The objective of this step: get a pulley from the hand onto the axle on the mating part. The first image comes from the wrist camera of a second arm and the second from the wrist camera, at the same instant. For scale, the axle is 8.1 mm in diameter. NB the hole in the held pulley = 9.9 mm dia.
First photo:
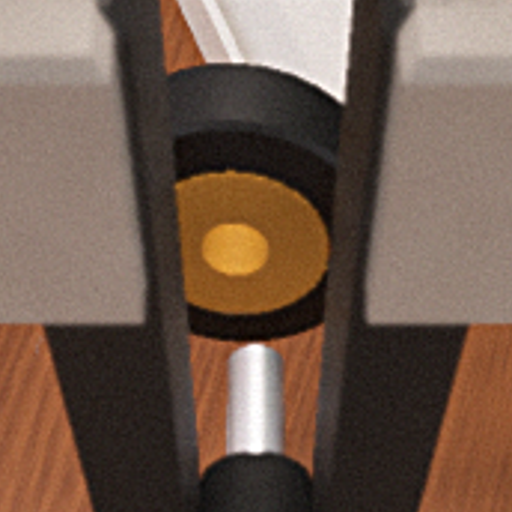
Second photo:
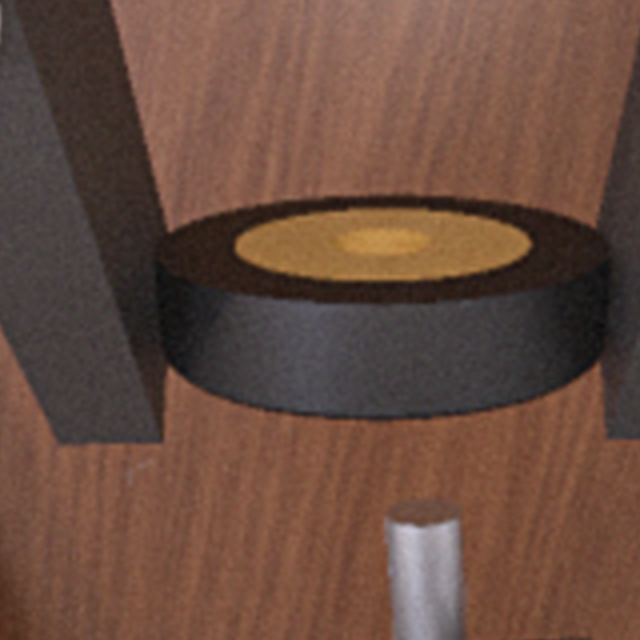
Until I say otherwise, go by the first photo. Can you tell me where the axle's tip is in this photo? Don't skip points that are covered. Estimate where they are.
x=255, y=365
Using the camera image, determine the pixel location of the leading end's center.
x=235, y=250
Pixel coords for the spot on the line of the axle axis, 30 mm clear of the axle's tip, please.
x=255, y=200
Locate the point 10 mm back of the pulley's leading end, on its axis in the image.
x=238, y=195
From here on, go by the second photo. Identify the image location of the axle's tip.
x=423, y=511
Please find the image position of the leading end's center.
x=383, y=346
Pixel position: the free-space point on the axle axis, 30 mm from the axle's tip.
x=408, y=222
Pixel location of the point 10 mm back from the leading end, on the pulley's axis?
x=382, y=244
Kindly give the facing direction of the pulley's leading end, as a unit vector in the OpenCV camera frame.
[0.01, 0.89, 0.45]
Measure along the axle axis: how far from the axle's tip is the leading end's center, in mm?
19 mm
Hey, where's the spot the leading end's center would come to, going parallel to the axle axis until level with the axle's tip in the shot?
x=394, y=521
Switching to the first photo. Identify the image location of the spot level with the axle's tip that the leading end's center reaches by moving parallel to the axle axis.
x=234, y=355
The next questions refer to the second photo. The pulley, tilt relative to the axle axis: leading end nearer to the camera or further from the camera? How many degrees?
2 deg further
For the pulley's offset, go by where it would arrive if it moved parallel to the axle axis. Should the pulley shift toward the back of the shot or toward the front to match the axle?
Toward the back
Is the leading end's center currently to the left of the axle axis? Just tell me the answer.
Yes
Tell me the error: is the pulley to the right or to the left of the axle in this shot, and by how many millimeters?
To the left, 3 millimeters
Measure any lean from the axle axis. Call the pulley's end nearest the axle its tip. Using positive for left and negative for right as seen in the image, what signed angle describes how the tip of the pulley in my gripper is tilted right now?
3°
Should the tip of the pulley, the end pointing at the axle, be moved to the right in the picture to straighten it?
Yes
